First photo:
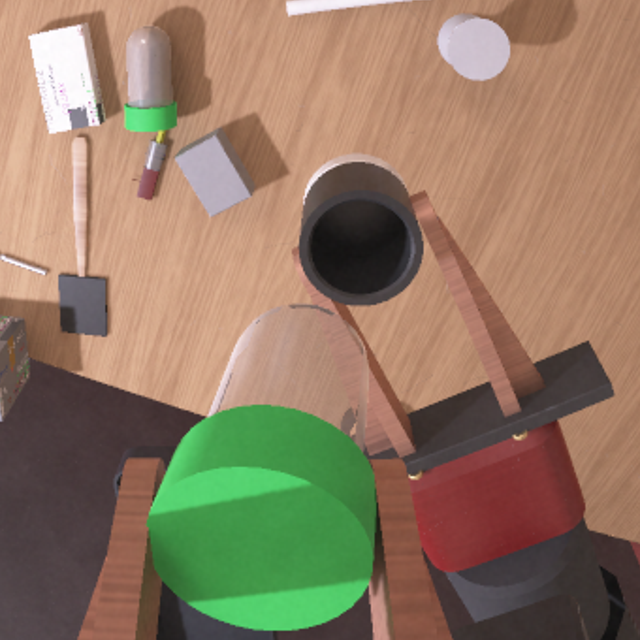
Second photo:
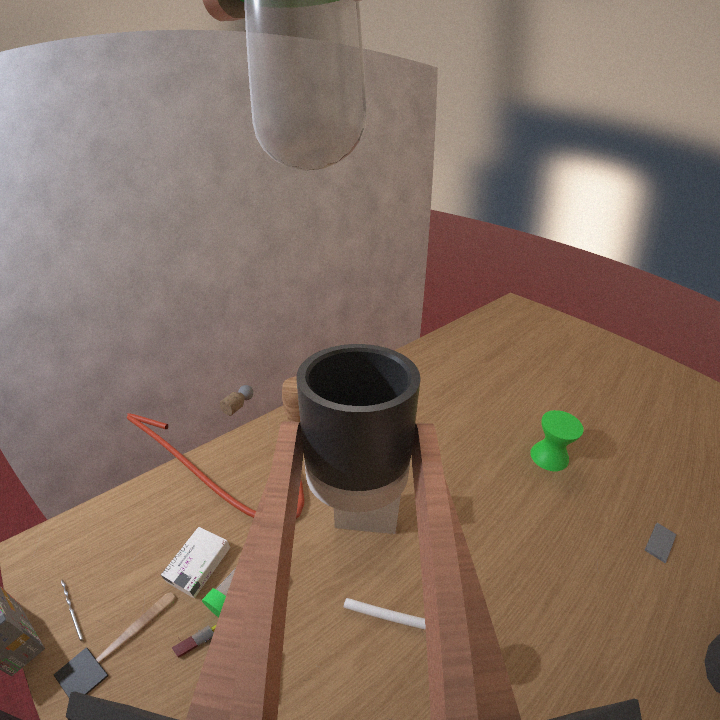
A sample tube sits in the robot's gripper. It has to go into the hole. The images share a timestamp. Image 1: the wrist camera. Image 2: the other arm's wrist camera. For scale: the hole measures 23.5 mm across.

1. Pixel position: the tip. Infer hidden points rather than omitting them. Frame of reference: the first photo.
(307,340)
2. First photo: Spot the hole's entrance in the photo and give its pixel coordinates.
(361,249)
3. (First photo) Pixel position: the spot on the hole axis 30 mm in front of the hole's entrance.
(366,306)
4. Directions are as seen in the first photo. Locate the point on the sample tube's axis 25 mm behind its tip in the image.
(288,420)
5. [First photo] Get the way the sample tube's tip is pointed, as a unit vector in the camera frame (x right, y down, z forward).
[0.14, -0.48, 0.87]
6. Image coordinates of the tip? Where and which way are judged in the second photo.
(313,169)
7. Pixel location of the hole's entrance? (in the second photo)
(358,373)
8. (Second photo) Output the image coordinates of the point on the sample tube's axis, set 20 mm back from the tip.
(306,76)
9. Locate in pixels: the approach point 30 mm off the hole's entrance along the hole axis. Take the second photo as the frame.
(360,247)
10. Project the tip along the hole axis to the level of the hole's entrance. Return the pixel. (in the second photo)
(319,360)
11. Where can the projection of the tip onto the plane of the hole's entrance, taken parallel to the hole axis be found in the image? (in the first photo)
(313,246)
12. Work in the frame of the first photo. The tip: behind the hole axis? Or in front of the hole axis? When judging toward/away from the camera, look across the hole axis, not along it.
In front
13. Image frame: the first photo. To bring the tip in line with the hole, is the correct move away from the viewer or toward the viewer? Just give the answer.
Away
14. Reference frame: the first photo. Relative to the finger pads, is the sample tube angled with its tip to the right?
Yes
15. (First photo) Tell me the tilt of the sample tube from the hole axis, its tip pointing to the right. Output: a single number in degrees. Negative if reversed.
+5
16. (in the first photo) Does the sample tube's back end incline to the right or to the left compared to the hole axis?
Left
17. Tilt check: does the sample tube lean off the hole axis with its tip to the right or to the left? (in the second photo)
Right
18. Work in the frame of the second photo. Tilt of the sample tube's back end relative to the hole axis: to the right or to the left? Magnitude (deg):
Left, 4°
